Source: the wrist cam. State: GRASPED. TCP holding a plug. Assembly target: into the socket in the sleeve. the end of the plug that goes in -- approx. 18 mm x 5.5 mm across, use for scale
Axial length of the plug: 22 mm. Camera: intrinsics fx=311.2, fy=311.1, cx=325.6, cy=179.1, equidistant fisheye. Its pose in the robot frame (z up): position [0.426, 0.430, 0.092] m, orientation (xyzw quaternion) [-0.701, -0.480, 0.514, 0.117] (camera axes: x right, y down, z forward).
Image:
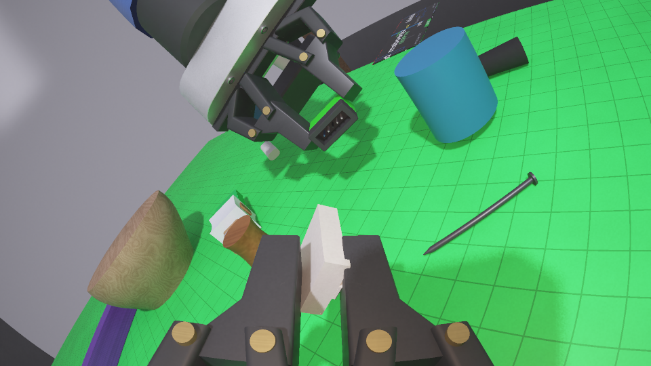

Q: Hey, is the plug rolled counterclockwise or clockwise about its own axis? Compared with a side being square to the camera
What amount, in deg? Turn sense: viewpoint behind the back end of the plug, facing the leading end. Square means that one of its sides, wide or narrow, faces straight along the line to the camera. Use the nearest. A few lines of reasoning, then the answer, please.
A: Across its leading end, its midline runs from (307, 228) to (326, 231)
Square to the camera, that would run from (307, 230) to (326, 229)
So it's rolled about 23° clockwise
Final answer: clockwise, 23 degrees
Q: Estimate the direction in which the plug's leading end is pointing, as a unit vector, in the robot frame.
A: [-1.00, -0.08, 0.02]
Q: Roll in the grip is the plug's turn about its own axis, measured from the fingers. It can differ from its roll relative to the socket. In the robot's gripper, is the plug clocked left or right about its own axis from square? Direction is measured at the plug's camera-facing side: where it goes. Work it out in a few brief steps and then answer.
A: Across its leading end, its midline runs from (307, 228) to (326, 231)
Square in the fingers, that would run from (307, 230) to (326, 229)
So it's rolled about 19° right
Final answer: right
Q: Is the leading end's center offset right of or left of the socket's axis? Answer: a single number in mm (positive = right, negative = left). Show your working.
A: Leading end at (316, 229), socket at (333, 128)
Gap along the axis ≈ 68.0 mm
Pushed straight in, it lands at (320, 143)
Its miss has a component of 13.3 px left
Scale that way ≈ 2.11 px/mm
Offset = 13.3 / 2.11 = 6.3 mm
Final answer: -6.3
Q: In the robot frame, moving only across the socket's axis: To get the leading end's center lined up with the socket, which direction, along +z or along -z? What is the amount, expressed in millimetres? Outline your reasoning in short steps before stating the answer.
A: Move right ≈ 6.3 mm, along [0.00, 0.80, -0.60]
Move farther from the camera ≈ -7.6 mm, along [0.10, -0.59, -0.80]
z: 6.3 × -0.6 + -7.6 × -0.8 = 2.3 mm
Final answer: +z, 2.3 mm
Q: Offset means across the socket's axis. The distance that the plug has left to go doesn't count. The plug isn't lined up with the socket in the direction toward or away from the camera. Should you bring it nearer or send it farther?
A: Nearer
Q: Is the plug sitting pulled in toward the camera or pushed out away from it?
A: Pushed out away from the camera, 7.6 mm.
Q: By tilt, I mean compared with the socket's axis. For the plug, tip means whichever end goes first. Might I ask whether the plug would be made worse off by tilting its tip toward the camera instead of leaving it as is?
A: Yes
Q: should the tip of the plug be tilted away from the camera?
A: yes
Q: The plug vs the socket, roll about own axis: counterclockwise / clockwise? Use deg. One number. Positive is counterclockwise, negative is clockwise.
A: 24
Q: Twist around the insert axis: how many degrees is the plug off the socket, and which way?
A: 24°, counterclockwise
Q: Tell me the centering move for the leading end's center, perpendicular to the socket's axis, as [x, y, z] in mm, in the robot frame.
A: [-0.7, 9.6, 2.3]
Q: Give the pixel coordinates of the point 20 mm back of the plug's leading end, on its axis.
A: (322, 283)
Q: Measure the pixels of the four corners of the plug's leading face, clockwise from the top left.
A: (317, 203), (336, 207), (316, 253), (298, 249)
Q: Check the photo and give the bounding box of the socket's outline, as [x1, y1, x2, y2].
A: [315, 110, 351, 145]
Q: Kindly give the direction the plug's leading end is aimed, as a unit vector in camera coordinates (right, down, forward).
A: [-0.09, -0.52, 0.85]
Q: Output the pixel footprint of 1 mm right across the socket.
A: 2.1
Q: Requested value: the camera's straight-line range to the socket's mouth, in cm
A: 14.7 cm
